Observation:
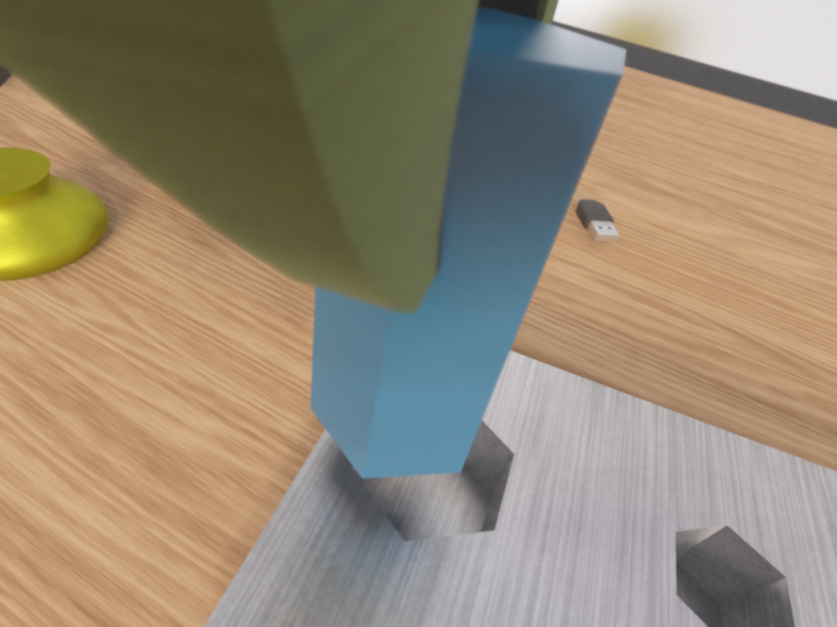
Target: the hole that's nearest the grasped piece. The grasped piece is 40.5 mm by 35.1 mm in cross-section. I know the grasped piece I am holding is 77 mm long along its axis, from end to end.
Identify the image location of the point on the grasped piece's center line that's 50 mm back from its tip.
(445, 211)
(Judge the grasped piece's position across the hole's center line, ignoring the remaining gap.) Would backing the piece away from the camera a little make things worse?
Yes
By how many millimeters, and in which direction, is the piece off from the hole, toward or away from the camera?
3.0 mm away from the camera
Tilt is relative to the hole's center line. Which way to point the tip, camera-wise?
Away from the camera.
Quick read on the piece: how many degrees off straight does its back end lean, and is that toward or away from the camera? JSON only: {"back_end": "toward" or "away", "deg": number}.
{"back_end": "away", "deg": 6}
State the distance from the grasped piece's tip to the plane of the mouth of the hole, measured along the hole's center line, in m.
0.0144 m
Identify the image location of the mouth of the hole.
(436, 460)
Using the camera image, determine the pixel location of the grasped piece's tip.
(400, 406)
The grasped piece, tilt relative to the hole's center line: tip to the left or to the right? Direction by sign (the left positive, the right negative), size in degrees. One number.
+1
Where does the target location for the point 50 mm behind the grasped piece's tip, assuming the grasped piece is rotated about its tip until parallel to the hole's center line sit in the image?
(434, 227)
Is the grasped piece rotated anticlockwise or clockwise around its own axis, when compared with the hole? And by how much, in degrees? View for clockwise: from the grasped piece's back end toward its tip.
0°
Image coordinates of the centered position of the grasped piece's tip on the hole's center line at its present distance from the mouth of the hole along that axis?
(446, 430)
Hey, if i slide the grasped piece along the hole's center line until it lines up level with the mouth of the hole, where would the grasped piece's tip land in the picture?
(394, 438)
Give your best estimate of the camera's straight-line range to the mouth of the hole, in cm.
12.2 cm
